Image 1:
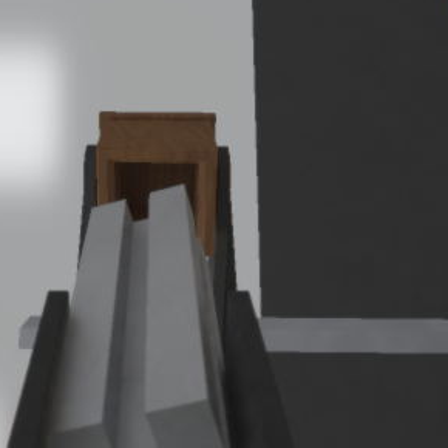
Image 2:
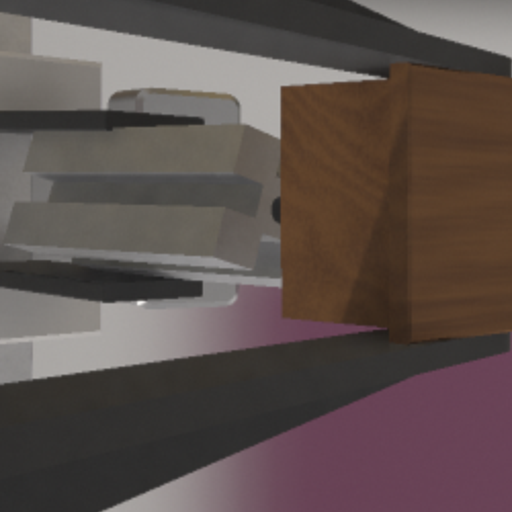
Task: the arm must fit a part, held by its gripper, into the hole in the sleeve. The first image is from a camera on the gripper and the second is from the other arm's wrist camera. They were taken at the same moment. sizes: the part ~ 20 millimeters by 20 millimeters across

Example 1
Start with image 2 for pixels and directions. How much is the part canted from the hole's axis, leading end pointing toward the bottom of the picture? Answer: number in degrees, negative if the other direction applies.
0
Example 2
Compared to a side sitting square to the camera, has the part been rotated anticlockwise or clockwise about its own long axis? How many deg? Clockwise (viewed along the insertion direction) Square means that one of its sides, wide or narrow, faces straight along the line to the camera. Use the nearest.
15° anticlockwise
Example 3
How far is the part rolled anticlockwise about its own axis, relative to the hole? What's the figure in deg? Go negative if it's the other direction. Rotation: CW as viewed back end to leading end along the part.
+17
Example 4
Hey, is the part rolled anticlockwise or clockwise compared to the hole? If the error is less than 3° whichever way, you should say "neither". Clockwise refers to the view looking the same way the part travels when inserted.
anticlockwise
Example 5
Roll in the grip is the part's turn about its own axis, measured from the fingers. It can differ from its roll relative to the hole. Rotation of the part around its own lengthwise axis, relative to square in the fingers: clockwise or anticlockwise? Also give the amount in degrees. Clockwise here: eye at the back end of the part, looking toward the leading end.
17° anticlockwise
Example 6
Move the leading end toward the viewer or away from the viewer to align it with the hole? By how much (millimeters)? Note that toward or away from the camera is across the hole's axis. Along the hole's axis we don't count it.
3 mm toward
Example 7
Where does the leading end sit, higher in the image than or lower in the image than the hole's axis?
lower
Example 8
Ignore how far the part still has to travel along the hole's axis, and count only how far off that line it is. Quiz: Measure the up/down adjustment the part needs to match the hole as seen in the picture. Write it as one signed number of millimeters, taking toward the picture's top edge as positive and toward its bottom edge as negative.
+1 mm
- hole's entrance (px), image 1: [156, 204]
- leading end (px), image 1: [151, 237]
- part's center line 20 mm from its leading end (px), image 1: [150, 297]
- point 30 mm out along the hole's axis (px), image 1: [155, 275]
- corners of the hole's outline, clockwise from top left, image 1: [114, 164], [199, 165], [197, 242], [115, 241]
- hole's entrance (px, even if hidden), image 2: [364, 203]
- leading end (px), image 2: [282, 210]
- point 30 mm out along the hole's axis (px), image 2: [226, 202]
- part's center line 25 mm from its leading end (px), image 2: [178, 207]
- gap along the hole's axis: 20 mm
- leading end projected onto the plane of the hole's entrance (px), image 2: [378, 211]
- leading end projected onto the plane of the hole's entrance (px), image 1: [152, 194]
